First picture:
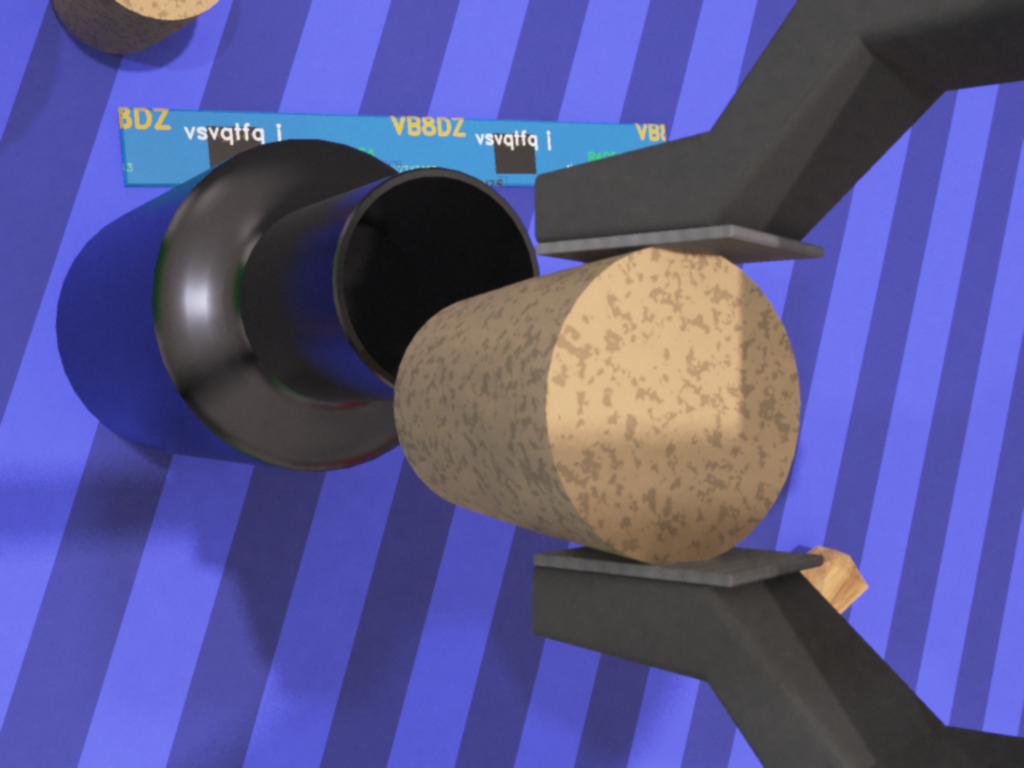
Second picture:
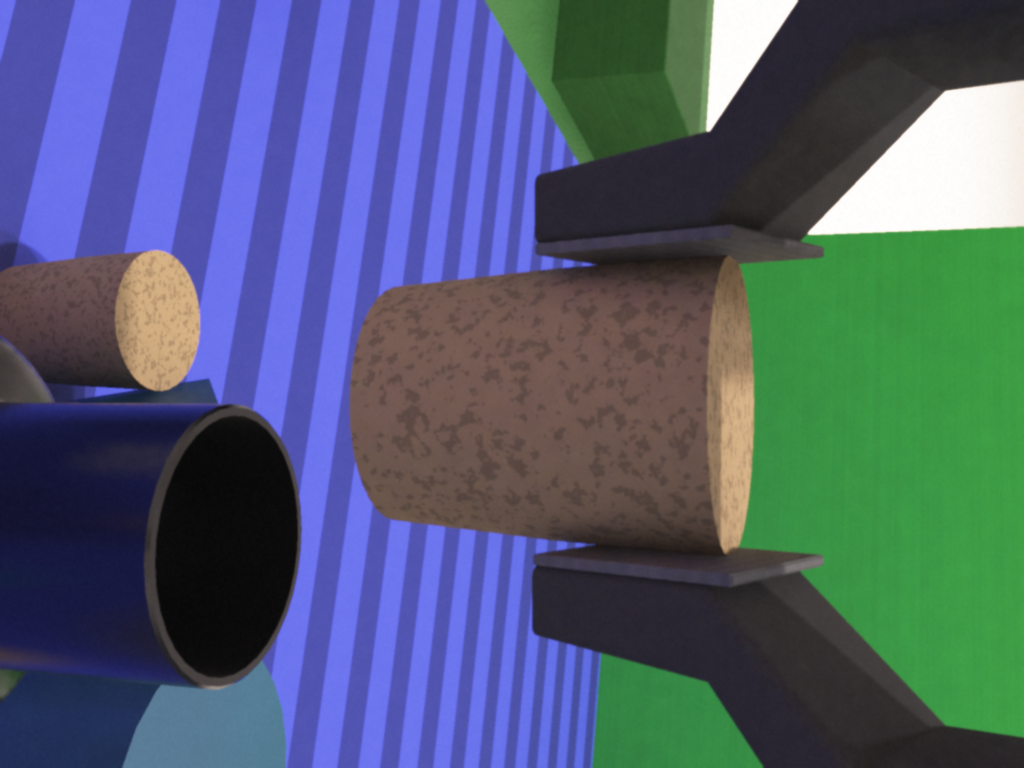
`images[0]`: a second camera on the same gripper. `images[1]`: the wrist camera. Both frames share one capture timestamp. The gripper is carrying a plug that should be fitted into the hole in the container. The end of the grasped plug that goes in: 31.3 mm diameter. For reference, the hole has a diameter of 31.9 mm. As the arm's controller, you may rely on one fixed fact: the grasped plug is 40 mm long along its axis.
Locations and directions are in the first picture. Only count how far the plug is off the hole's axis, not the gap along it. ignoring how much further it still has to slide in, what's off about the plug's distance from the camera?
it's too close

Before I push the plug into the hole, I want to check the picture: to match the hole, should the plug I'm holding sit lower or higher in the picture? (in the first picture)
higher
